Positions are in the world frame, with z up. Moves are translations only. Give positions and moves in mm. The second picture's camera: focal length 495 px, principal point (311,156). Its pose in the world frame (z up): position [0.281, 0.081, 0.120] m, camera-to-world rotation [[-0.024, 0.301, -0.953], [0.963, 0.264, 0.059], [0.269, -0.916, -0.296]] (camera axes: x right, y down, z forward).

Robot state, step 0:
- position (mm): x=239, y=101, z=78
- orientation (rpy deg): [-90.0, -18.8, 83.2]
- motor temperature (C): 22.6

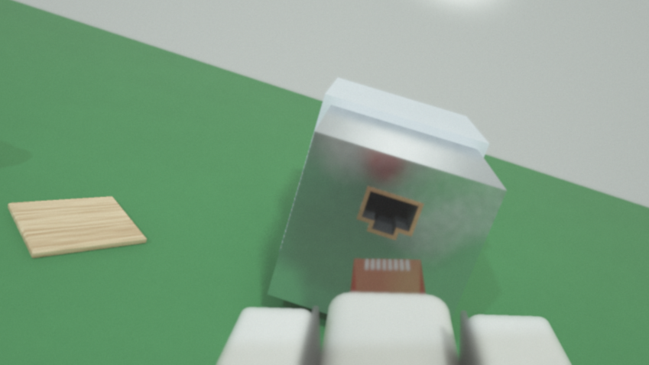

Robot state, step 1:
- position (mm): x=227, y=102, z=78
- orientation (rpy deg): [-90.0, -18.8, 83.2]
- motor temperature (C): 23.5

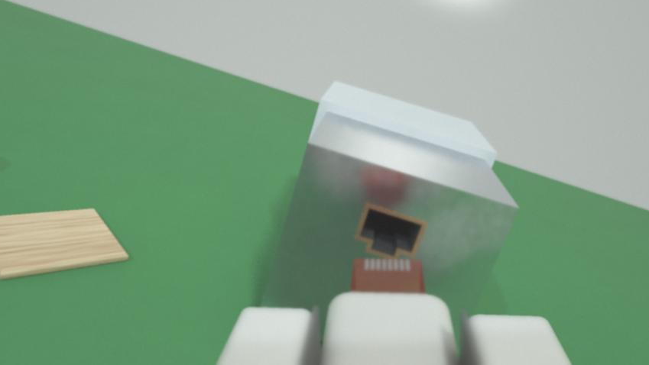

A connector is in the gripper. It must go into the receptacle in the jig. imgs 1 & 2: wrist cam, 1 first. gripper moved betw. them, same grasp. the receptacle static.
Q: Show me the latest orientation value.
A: [-90.0, -18.8, 83.2]
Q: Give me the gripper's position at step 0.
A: x=239, y=101, z=78
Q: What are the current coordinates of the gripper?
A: x=227, y=102, z=78
